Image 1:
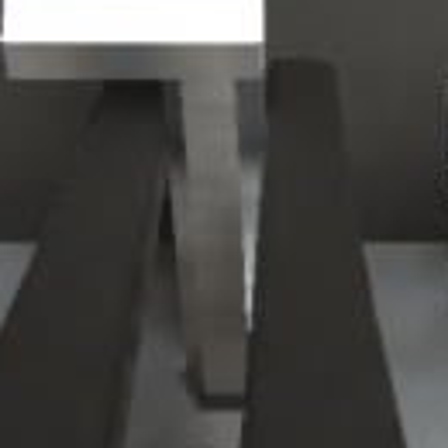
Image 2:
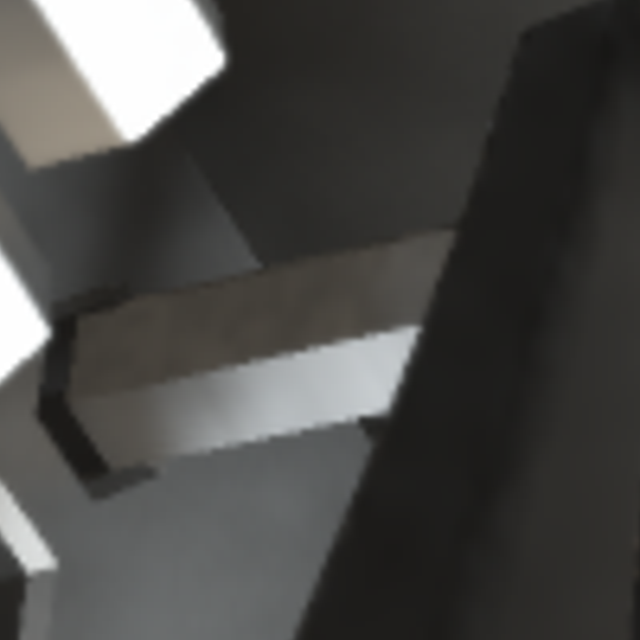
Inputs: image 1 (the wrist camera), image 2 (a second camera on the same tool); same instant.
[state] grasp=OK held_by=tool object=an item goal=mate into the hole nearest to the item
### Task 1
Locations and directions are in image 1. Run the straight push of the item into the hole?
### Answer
Yes. It's lined up and straight, so slide it straight in.
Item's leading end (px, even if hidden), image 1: (231, 362)
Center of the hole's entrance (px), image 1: (230, 365)
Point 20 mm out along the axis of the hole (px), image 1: (220, 204)
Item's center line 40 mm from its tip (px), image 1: (208, 6)
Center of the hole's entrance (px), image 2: (108, 389)
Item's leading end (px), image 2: (113, 385)
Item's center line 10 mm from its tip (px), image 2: (309, 341)
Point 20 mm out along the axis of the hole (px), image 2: (511, 298)
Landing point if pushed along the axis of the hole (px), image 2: (110, 386)
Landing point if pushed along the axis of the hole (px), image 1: (231, 363)
